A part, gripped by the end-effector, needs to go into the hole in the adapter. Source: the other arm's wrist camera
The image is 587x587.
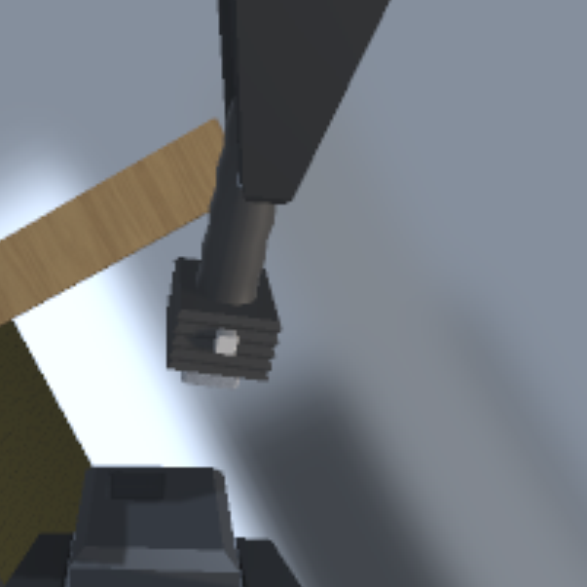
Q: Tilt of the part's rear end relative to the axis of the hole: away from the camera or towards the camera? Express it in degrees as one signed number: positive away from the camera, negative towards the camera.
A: -9

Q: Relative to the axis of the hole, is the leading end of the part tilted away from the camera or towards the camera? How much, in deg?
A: 9° away

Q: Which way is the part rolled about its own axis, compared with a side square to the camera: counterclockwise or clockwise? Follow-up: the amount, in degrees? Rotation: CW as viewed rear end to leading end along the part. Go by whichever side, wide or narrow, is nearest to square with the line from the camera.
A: 9° counterclockwise

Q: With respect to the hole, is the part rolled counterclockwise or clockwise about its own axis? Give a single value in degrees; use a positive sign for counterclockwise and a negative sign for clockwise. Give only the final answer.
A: 0

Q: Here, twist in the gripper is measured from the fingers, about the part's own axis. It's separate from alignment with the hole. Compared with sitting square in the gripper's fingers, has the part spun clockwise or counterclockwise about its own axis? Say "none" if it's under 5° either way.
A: none

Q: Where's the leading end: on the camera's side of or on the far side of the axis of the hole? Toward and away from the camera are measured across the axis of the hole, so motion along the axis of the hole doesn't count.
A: camera's side

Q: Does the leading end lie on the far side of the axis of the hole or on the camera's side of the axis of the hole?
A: camera's side

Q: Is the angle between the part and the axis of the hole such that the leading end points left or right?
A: left

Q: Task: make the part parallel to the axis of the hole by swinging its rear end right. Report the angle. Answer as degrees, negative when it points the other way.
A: -8
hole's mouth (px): (136,484)
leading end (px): (207,372)
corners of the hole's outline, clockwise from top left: (109,469), (164,470), (165,500), (105,498)
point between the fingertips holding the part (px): (253,169)
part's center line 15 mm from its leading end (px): (225,287)
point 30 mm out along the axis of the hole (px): (135,323)
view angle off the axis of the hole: 60°
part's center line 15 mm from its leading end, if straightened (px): (210,280)
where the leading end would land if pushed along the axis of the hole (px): (203,497)
